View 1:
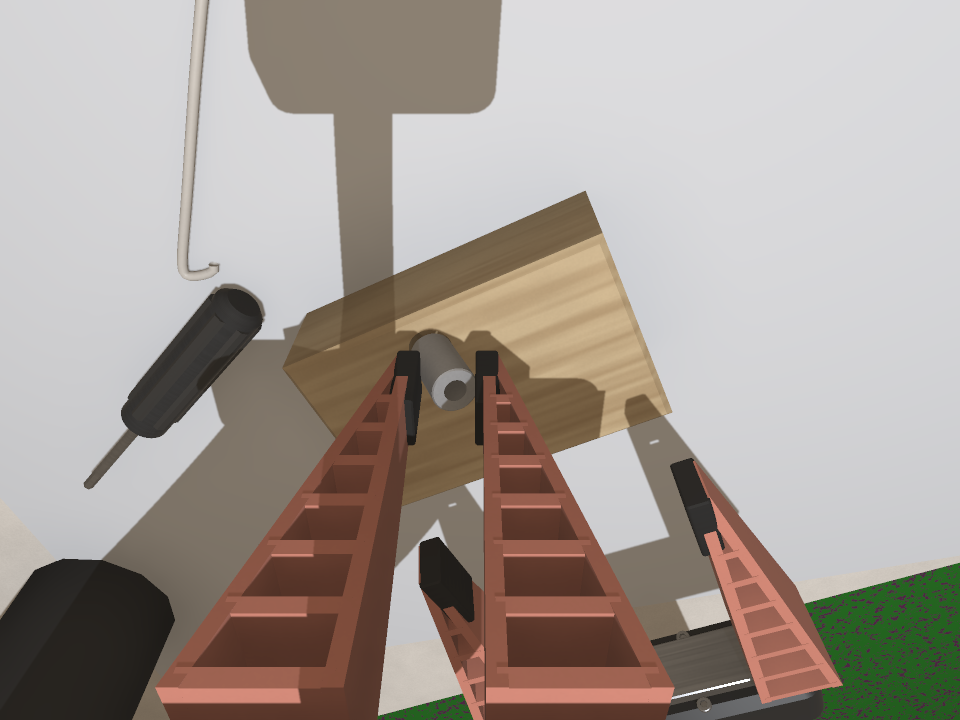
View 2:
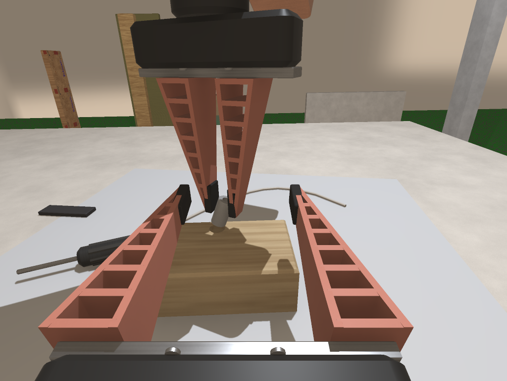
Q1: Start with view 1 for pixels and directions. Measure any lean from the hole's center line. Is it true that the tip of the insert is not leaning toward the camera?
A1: Yes

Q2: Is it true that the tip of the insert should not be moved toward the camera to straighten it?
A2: No

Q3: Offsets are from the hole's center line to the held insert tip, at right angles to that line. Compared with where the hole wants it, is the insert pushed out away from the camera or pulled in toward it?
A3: Pulled in

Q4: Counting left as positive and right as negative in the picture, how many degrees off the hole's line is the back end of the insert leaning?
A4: -19°
